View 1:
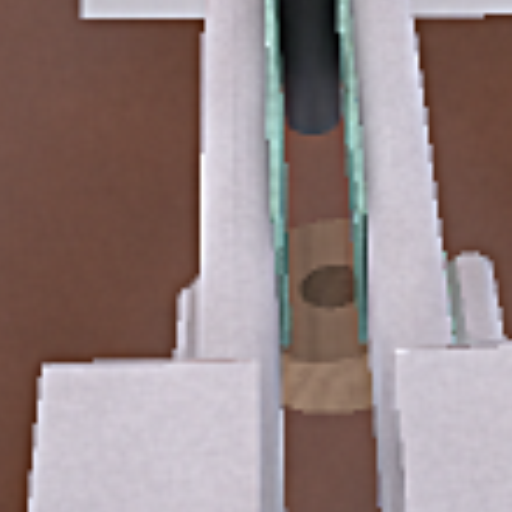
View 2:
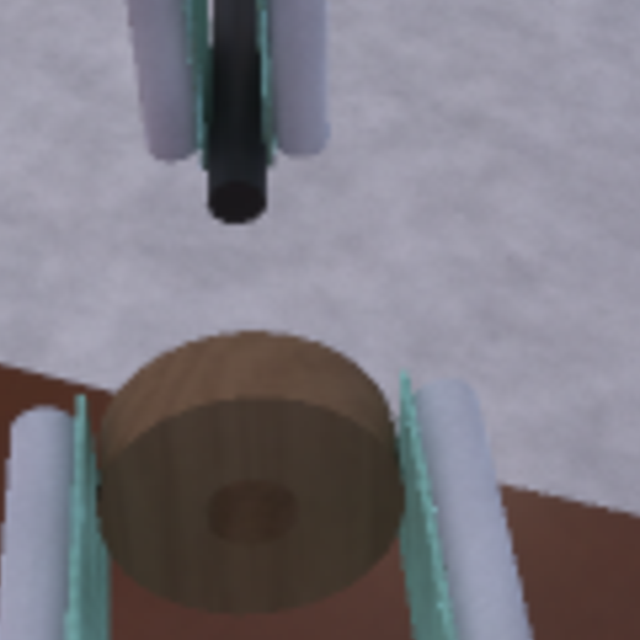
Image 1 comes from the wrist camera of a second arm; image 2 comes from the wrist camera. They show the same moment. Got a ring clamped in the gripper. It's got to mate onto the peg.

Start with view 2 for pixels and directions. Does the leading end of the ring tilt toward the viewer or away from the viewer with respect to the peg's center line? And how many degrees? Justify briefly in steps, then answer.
If it were straight, the ring would be seen about 52° from end-on
It's seen about 43° from end-on
Its back end leans 52 - 43 = 9° toward the viewer, so its leading end points away from the viewer
=> away, 9°
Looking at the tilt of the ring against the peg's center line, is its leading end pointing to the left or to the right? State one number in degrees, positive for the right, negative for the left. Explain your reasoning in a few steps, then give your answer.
Leading end at [246, 444]
10 mm back along its center line: [252, 517]
If it were straight, that would be at [245, 528]
The difference has a component of 6.2 px to the right
At about 10.64 px/mm, that's 6.2 / 10.64 = 0.6 mm
Its back end leans asin(0.6 / 10) = 3° that way, so its leading end points to the left
=> -3
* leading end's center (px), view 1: [332, 286]
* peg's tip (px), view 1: [313, 115]
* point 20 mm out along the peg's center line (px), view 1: [319, 228]
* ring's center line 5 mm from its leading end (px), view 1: [336, 313]
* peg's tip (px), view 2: [236, 203]
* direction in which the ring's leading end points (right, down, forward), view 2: [0.00, -0.60, 0.80]
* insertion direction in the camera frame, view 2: [0.05, -0.72, 0.69]
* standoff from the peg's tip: 33.0 mm
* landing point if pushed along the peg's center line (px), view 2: [249, 209]
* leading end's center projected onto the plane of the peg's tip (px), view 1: [325, 108]
